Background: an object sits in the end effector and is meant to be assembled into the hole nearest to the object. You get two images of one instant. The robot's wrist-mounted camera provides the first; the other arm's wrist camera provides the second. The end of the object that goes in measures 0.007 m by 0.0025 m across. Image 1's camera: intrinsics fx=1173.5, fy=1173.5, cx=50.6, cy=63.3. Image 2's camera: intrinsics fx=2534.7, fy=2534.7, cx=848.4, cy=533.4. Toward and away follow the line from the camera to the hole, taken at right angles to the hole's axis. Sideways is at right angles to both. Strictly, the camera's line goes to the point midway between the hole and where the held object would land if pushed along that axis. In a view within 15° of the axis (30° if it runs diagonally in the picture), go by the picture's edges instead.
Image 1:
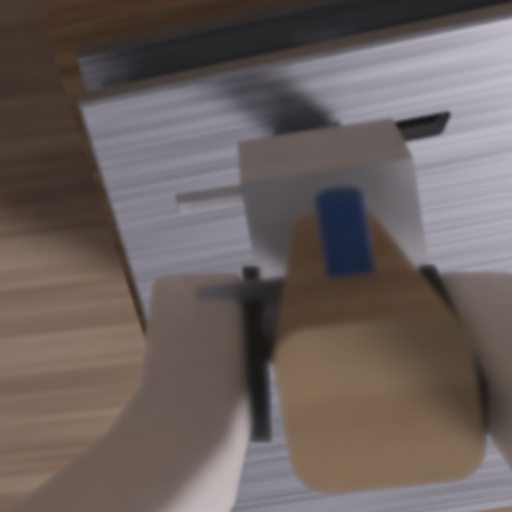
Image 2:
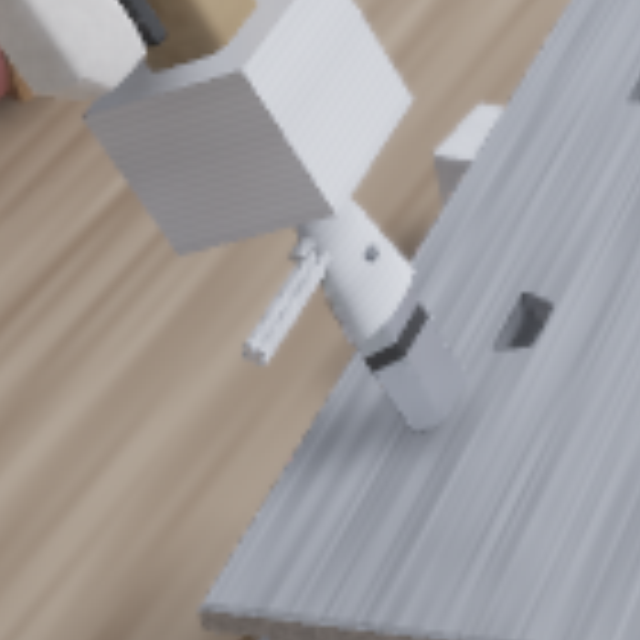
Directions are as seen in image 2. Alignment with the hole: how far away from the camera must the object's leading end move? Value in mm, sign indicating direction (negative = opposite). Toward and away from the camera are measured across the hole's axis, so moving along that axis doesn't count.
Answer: 9.1
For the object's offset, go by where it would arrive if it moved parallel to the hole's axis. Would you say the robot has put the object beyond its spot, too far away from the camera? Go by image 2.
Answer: No
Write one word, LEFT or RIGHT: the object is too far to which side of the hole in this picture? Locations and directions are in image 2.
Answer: LEFT
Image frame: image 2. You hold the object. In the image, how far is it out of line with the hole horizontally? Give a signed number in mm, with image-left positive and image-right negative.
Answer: +6.8 mm
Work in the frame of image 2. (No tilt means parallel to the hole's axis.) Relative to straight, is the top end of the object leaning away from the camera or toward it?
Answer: It leans 7.8 degrees away from the camera.
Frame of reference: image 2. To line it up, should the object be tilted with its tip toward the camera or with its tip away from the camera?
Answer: Tilt it 7.8° with its tip away from the camera.
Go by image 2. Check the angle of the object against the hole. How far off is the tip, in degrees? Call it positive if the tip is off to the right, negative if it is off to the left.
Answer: +20.2°
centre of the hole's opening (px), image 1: [415, 128]
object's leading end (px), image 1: [308, 136]
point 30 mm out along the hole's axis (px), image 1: [501, 342]
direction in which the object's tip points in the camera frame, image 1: [0.14, -0.23, 0.96]
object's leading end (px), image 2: [444, 401]
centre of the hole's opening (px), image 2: [525, 322]
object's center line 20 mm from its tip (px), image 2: [297, 178]
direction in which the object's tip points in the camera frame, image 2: [0.41, 0.73, 0.56]
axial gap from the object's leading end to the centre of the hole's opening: 0.7 mm
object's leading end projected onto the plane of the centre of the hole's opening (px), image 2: [445, 409]
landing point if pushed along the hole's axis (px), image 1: [307, 132]
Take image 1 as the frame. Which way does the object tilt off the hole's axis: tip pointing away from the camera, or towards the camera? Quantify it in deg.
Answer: 21.6° away
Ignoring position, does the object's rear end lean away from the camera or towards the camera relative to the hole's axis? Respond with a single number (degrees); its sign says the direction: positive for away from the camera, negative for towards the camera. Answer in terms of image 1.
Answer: -21.6
